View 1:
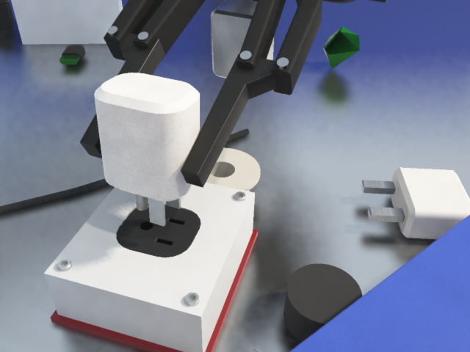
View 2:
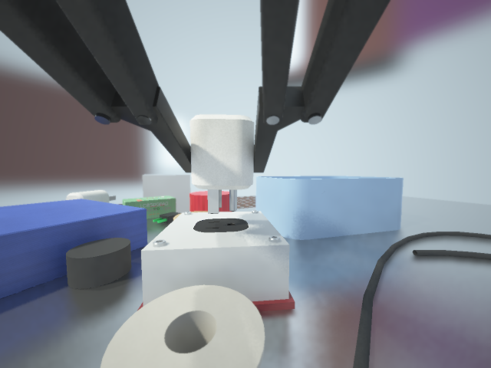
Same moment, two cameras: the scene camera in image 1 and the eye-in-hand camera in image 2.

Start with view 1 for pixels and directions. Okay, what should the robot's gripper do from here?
Tilt the grasped plug's top 2 deg left and 5 deg towards the camera, pivoting on its tip. Roll it 6 deg counterclockwise, as seen from its top. Shift the grasped plug 1.0 mm right and 0.7 mm towards the camera. Then guide it straight in.
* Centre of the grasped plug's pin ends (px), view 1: [154, 211]
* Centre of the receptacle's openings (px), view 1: [159, 228]
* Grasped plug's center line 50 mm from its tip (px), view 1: [147, 99]
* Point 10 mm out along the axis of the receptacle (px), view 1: [157, 210]
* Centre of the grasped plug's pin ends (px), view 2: [223, 210]
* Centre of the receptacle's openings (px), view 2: [221, 224]
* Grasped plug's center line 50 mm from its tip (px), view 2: [223, 127]
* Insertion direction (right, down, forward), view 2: [0.00, 1.00, 0.06]
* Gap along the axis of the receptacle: 8.8 mm
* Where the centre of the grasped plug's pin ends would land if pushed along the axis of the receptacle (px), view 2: [223, 224]
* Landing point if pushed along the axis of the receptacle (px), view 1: [156, 227]
